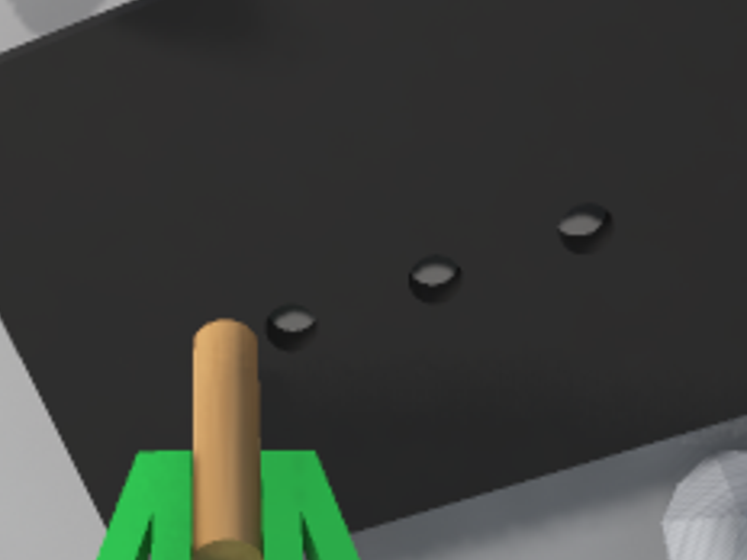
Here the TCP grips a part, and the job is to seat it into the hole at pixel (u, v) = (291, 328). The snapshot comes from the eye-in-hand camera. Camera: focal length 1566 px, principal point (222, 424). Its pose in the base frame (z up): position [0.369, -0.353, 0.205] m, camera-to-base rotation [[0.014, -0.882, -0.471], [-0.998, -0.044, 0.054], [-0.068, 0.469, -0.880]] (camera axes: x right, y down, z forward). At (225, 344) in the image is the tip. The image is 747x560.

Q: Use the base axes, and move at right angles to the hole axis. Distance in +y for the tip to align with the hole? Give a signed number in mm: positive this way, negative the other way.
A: -6

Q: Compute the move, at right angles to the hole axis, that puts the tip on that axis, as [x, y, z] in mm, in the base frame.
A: [-16.4, -6.1, 0.0]

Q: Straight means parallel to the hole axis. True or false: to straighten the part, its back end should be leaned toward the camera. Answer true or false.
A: true

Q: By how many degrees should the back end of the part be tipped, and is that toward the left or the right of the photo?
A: 5°, toward the left.

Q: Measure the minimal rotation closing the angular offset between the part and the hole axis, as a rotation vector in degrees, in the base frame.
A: [-4, 17, 0]

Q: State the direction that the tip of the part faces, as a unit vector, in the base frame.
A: [0.29, 0.07, -0.95]

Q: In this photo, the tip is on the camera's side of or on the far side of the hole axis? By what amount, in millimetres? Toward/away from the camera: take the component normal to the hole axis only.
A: Camera's side, 16 mm

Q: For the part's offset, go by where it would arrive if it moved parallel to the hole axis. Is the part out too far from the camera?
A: No

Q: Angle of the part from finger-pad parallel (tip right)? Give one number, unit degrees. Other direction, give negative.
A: 0
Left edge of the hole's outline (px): (265, 325)
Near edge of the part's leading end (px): (228, 320)
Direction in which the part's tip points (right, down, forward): [0.00, -0.71, 0.71]
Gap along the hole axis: 40 mm
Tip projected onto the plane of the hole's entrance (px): (247, 207)
